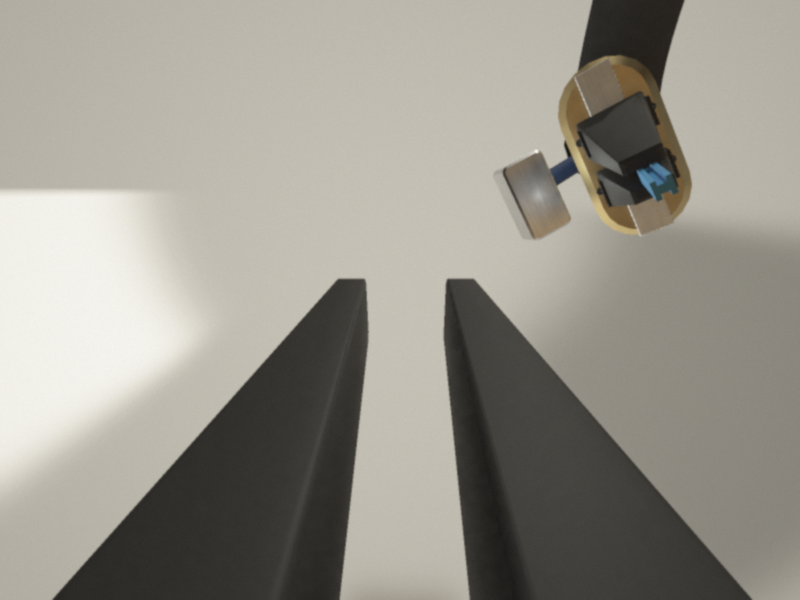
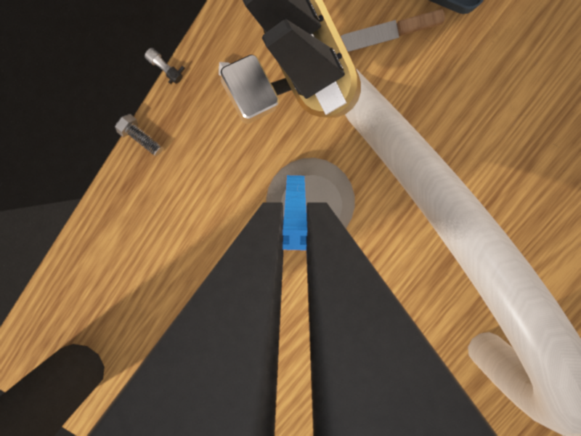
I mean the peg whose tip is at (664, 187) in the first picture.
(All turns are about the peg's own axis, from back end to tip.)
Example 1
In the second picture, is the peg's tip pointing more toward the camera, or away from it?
away
